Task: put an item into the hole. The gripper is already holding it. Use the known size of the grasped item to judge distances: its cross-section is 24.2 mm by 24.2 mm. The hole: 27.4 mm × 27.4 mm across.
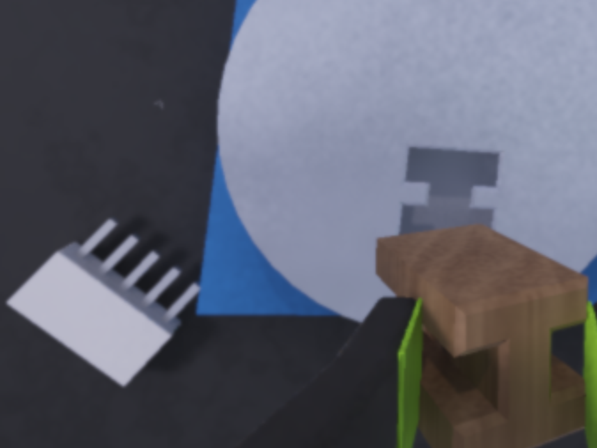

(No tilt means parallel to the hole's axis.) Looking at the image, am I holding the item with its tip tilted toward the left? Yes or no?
Yes
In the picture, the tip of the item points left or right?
left
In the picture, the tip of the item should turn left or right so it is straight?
right
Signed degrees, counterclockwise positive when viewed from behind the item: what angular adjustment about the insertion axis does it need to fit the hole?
-5
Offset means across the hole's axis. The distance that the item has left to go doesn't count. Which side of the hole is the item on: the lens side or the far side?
the far side
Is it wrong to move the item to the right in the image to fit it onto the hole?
No
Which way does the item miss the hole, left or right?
left
